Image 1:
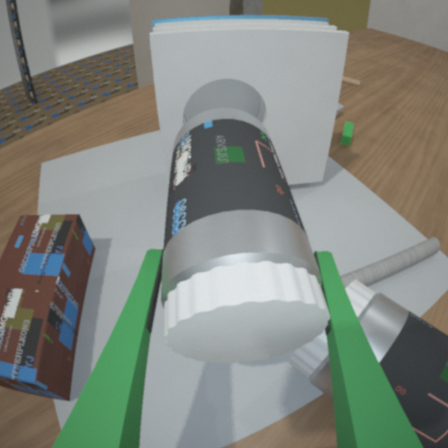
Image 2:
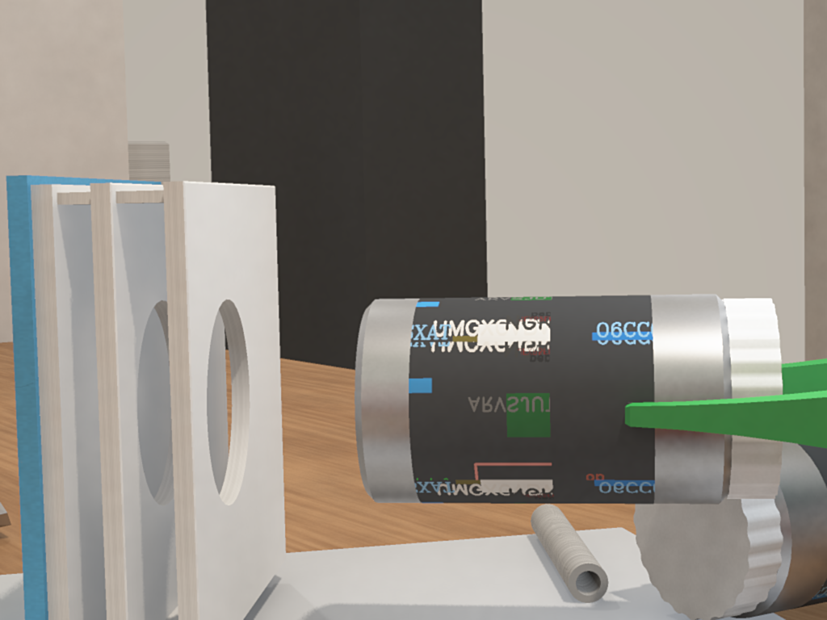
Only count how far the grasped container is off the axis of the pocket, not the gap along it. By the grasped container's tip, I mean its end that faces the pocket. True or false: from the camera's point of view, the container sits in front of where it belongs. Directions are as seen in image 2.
True

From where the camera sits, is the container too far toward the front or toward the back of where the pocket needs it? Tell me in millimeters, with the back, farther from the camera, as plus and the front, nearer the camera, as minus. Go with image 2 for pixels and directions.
-6.5 mm

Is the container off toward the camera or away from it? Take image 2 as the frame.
toward

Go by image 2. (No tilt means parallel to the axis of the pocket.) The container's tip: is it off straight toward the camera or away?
Away, by 3°.
